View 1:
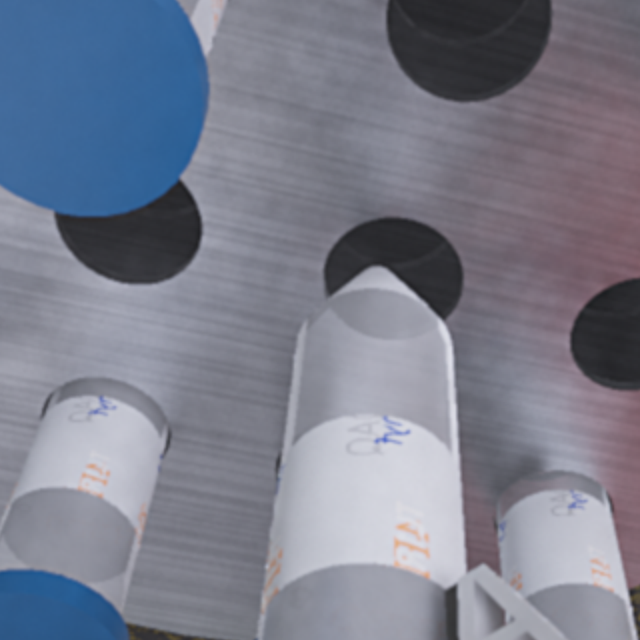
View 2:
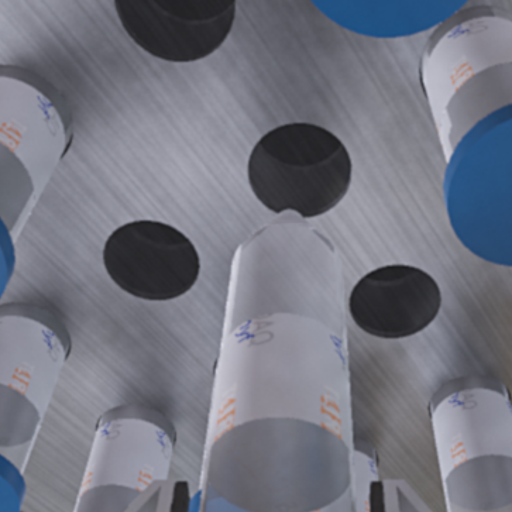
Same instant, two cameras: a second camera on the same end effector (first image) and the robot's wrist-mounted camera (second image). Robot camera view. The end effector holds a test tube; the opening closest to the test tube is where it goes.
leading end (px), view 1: (376, 282)
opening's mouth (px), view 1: (393, 281)
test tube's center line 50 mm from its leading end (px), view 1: (370, 458)
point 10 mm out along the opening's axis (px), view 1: (392, 308)
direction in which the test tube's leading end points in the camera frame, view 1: [0.00, -0.65, 0.76]
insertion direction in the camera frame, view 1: [0.00, -0.65, 0.76]
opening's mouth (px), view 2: (299, 172)
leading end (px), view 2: (289, 220)
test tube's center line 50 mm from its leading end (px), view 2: (284, 344)
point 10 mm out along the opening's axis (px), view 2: (299, 191)
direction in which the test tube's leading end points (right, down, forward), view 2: [0.00, -0.65, 0.76]
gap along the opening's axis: 12.3 mm
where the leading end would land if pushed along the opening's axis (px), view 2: (290, 197)
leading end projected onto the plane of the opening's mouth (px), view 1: (377, 248)
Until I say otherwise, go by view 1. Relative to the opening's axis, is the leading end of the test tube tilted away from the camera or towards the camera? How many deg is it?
0 degrees
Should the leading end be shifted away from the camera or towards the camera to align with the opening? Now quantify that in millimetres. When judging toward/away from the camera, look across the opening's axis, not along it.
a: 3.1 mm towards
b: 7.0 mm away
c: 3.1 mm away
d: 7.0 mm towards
b
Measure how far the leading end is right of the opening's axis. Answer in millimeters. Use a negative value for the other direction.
-3.1
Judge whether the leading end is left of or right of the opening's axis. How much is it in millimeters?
left, 3.1 mm
